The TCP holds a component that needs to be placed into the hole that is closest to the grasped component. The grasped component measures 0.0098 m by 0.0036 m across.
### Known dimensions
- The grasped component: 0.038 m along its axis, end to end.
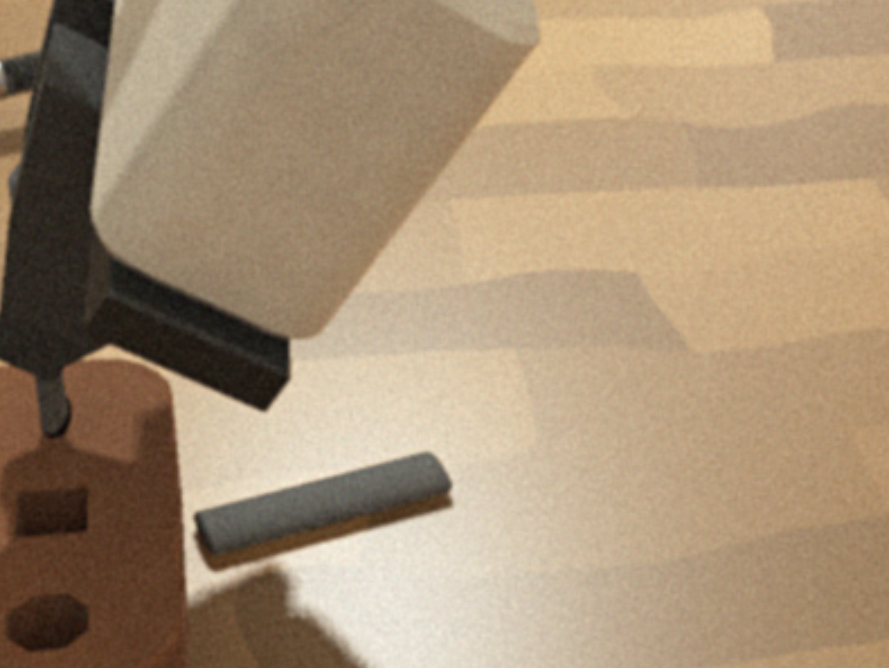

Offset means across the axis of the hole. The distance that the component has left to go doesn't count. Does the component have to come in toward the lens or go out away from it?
out

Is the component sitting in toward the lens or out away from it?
in

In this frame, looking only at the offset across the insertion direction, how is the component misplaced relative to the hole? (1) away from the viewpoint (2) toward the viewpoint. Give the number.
2
